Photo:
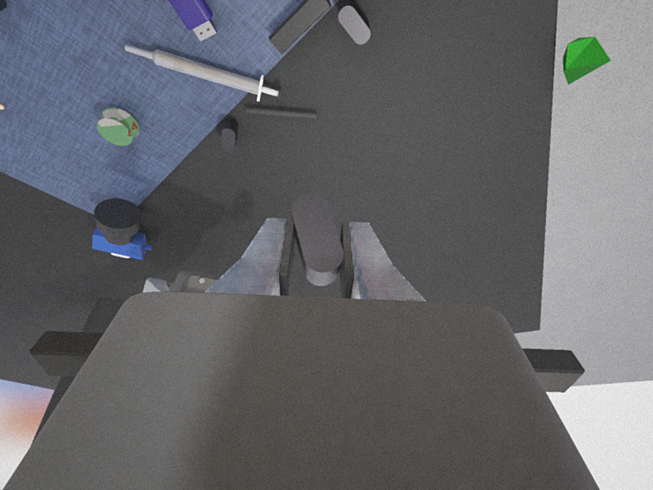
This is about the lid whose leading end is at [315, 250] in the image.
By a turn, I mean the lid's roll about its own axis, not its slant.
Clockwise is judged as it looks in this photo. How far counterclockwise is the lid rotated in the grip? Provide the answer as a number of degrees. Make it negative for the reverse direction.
17
